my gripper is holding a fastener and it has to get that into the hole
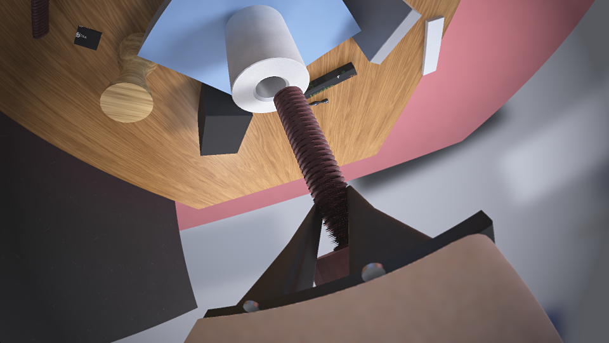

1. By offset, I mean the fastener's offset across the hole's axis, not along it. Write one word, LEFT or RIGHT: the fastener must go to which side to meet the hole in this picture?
LEFT
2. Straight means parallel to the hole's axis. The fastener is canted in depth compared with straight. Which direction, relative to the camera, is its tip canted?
Away from the camera
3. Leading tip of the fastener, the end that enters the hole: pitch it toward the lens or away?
Toward the lens
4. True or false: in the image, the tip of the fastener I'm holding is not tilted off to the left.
False
